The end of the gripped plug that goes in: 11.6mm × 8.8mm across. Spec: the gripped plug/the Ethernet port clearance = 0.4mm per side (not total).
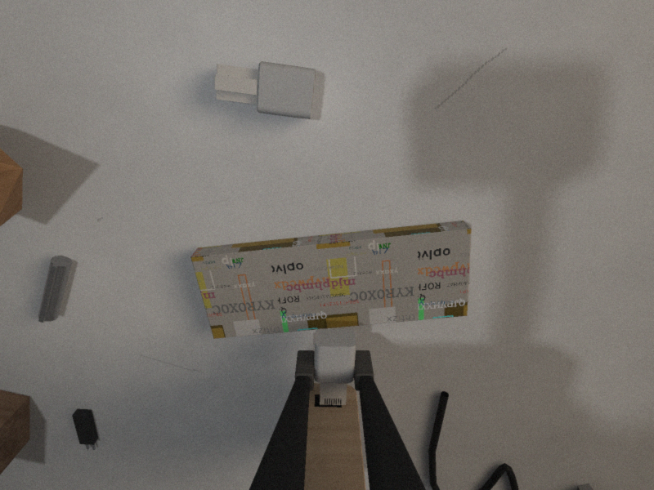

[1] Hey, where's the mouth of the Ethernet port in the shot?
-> (328, 400)
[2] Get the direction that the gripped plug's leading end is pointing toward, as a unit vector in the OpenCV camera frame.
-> [-0.02, 0.92, 0.40]
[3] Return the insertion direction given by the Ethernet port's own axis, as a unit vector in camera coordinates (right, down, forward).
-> [-0.03, 0.92, 0.40]
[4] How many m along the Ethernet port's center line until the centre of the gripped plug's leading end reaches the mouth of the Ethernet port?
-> 0.0020 m
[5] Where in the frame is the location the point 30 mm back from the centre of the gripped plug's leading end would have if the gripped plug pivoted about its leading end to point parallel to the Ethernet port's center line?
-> (335, 346)
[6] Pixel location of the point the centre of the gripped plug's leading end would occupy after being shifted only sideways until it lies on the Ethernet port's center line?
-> (328, 397)
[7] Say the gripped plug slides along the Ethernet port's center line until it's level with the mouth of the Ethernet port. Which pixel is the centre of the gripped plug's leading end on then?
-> (332, 402)
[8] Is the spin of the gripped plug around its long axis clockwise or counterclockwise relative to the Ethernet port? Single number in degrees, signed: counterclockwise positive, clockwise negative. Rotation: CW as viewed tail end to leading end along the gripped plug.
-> 0
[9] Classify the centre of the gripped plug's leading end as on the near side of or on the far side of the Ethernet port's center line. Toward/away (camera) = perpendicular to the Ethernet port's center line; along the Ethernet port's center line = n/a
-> near side
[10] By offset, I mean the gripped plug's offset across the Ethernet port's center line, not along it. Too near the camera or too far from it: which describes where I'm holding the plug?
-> Too near the camera.
